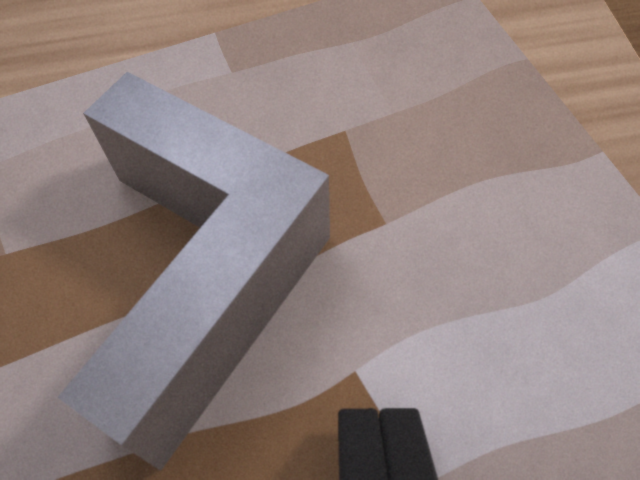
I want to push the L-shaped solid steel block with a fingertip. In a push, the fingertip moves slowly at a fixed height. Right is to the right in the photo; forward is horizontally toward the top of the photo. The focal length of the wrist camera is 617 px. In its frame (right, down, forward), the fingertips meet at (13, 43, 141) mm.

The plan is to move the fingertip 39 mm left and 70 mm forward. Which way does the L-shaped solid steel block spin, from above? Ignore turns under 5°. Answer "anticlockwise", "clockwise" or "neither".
anticlockwise

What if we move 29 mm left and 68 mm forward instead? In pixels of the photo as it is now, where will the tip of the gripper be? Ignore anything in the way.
(265, 183)

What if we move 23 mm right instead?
(478, 426)

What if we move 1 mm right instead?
(381, 426)
